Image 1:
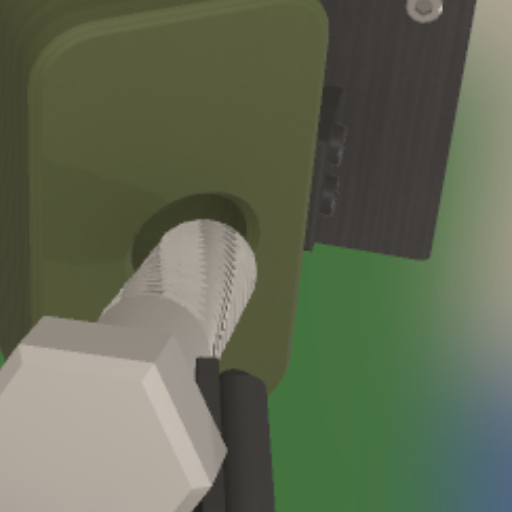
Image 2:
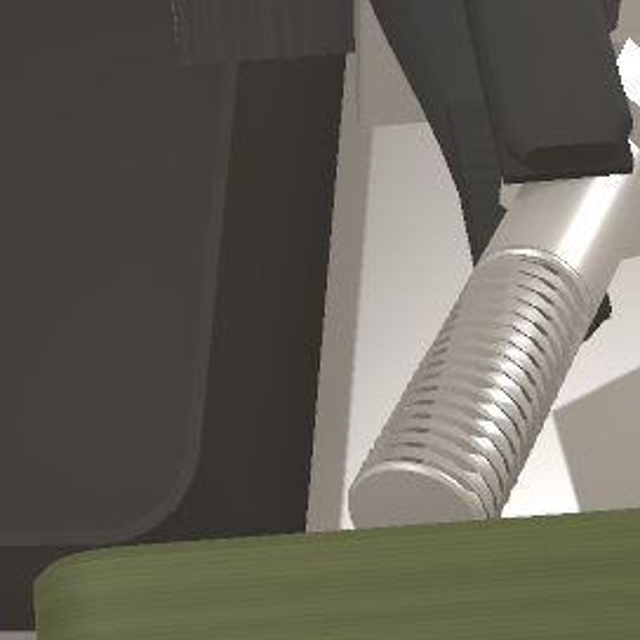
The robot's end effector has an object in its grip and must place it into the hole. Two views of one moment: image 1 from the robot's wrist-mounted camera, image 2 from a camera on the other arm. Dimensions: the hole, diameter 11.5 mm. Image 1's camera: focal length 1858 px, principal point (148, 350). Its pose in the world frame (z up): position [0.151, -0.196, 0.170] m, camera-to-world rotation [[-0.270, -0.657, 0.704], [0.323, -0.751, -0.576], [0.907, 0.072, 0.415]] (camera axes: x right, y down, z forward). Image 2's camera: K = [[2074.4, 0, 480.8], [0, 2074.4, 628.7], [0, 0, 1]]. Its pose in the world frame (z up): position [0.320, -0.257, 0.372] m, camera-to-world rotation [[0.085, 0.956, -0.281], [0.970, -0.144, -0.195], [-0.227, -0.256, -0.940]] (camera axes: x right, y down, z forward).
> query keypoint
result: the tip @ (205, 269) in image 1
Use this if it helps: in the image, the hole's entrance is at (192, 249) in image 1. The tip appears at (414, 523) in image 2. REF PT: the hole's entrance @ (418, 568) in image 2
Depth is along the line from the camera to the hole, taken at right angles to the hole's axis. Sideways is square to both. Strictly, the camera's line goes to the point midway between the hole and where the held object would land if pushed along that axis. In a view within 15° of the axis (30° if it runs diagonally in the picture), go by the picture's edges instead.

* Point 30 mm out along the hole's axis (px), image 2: (376, 148)
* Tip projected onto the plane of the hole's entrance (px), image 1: (193, 248)
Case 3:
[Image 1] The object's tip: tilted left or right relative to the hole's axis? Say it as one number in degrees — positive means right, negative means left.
15
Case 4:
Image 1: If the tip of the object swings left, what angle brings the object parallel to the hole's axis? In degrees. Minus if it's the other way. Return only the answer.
15
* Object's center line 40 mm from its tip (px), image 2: (579, 207)
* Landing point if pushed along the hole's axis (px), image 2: (419, 567)
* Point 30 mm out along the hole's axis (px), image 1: (322, 477)
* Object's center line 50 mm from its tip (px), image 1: (82, 458)
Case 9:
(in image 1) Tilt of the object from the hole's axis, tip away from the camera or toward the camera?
Away
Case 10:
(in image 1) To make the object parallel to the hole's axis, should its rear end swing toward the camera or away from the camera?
Away
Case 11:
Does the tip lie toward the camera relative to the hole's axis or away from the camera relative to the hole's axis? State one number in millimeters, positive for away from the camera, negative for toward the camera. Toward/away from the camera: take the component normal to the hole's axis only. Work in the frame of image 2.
0.0
